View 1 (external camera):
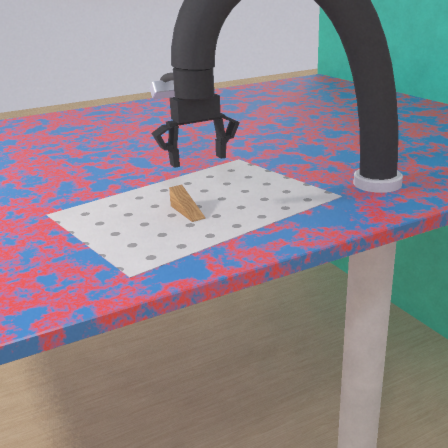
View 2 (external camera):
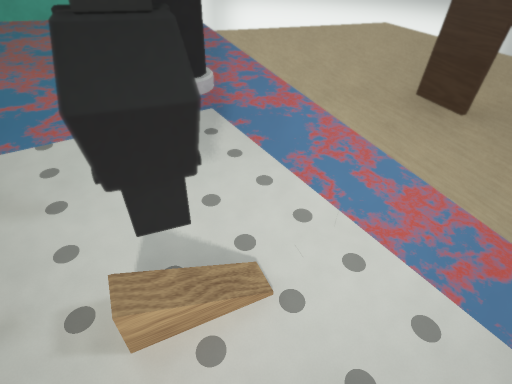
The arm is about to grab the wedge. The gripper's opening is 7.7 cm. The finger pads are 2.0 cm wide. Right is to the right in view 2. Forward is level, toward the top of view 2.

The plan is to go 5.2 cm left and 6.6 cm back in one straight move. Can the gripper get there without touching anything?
Yes.
